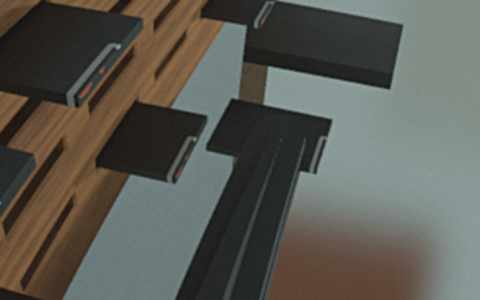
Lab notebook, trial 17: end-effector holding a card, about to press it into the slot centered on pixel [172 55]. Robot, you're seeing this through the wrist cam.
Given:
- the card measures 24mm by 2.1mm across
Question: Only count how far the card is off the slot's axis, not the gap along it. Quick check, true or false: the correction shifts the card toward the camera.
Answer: True
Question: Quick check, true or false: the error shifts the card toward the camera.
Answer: False
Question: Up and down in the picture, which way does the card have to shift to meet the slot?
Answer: Up
